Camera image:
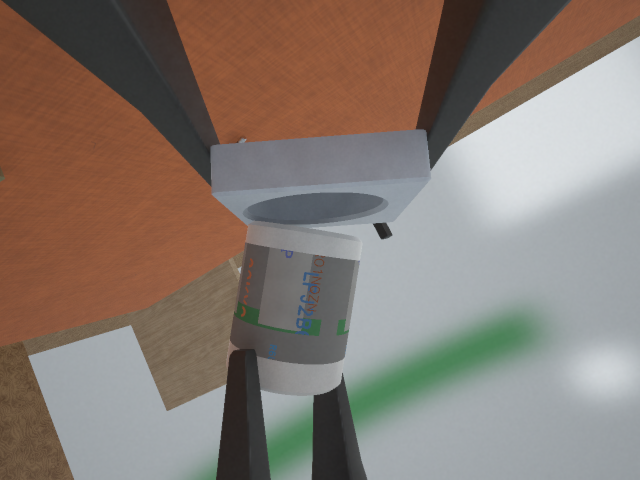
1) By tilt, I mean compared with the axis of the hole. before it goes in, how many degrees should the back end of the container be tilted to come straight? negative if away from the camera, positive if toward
+8°
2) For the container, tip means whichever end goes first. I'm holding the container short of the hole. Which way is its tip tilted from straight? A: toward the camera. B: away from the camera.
A
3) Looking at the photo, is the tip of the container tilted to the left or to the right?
To the right.
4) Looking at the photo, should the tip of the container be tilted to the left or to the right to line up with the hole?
To the left.
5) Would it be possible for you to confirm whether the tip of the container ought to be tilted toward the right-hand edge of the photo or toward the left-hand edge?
It ought to be tilted toward the left-hand edge.
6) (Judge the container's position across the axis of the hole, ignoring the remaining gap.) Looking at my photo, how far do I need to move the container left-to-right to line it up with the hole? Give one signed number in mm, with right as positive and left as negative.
+5 mm
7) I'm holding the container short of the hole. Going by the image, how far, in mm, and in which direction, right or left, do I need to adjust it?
5 mm, right
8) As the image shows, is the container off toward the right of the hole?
No
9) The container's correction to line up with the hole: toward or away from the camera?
Toward
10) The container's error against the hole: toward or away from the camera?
Away
